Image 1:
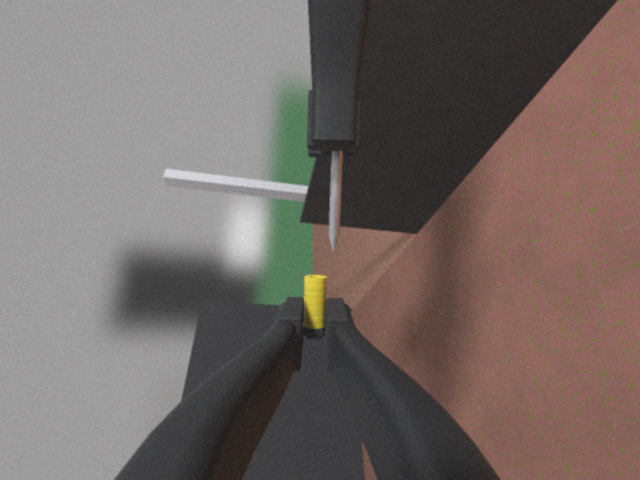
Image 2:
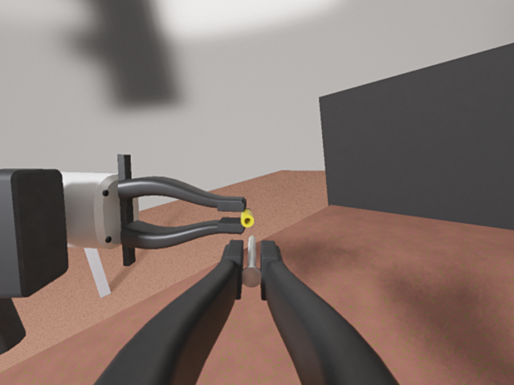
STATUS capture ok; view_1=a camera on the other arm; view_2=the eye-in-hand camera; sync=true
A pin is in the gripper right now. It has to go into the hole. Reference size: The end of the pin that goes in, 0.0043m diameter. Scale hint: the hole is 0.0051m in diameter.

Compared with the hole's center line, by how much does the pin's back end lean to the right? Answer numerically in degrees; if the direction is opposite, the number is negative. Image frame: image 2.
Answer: -3.6
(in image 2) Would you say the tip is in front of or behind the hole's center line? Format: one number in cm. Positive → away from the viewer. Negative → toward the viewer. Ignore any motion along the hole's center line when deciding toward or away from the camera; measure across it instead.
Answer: 0.75
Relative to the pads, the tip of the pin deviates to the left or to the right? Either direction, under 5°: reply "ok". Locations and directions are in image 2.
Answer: ok
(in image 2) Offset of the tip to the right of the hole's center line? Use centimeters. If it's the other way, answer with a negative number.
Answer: 0.18
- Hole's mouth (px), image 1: (315, 276)
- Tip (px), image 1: (333, 251)
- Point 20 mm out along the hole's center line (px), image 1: (316, 226)
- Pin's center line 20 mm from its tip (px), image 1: (335, 202)
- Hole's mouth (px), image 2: (247, 221)
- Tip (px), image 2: (252, 235)
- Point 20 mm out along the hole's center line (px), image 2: (248, 229)
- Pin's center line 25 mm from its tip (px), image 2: (252, 250)
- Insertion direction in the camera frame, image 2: [-0.06, -0.13, 0.99]
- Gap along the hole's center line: 1.01 cm
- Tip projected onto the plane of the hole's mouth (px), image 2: (251, 231)
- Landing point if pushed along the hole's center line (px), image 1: (333, 276)
